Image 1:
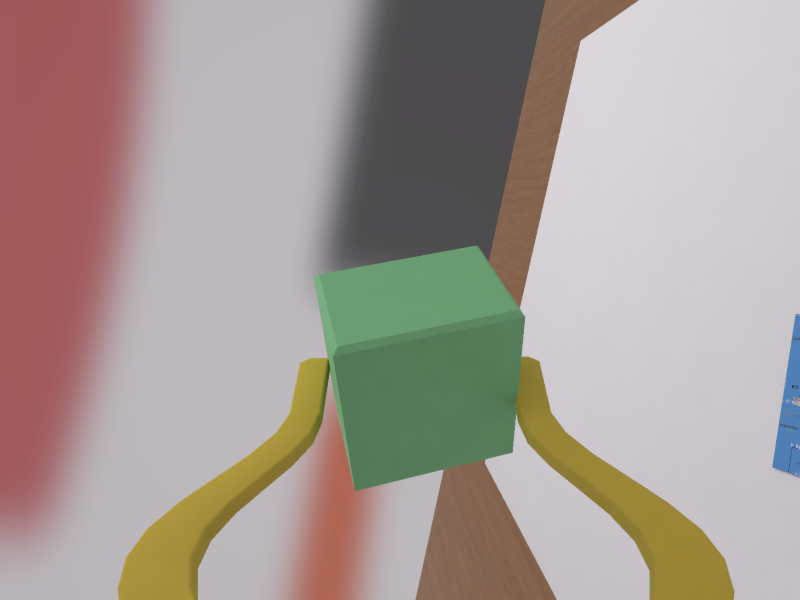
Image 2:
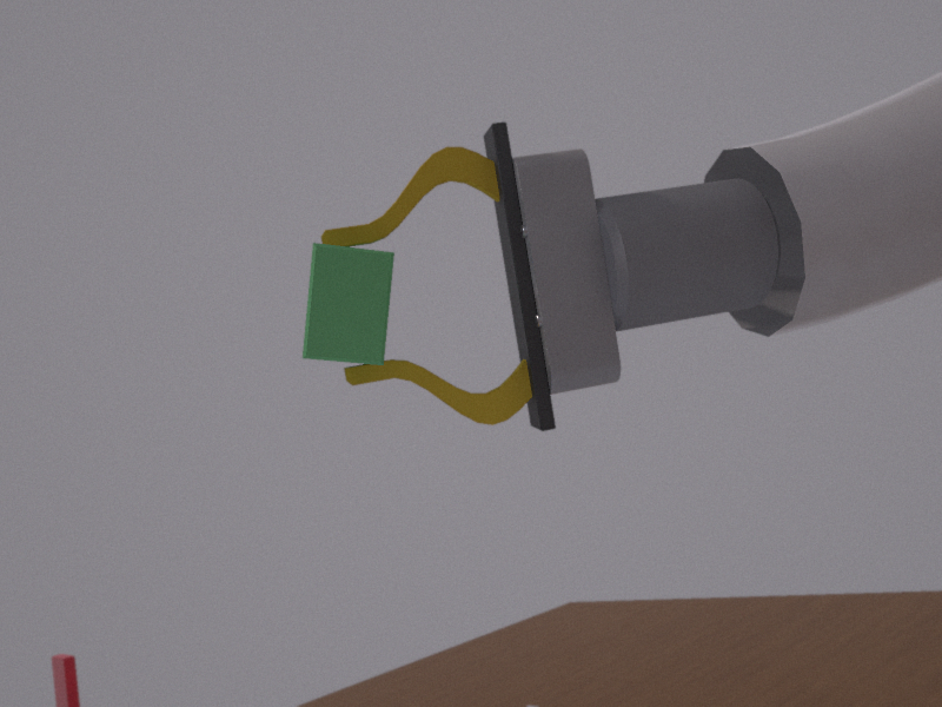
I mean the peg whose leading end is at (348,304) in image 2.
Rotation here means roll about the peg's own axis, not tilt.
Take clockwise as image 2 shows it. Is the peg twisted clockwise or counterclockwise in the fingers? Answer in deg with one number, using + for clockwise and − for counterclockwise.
15.1
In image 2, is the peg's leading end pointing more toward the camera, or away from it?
toward
